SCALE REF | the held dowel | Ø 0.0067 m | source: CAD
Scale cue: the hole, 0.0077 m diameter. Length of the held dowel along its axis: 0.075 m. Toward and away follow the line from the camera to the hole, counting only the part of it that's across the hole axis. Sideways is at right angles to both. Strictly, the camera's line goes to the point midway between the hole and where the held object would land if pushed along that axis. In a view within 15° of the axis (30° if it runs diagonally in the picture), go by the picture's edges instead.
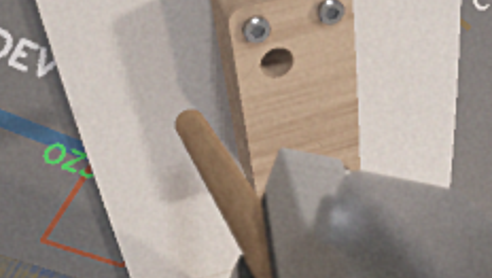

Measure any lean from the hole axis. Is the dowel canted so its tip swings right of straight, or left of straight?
Left
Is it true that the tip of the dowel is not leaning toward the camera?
Yes
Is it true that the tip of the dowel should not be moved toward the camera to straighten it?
No
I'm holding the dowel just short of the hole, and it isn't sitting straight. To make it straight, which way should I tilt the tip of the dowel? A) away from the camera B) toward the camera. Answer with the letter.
B
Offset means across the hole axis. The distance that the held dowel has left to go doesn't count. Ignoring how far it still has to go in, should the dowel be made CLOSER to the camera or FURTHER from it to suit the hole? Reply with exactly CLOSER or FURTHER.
CLOSER
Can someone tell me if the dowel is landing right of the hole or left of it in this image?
It's landing left of it.
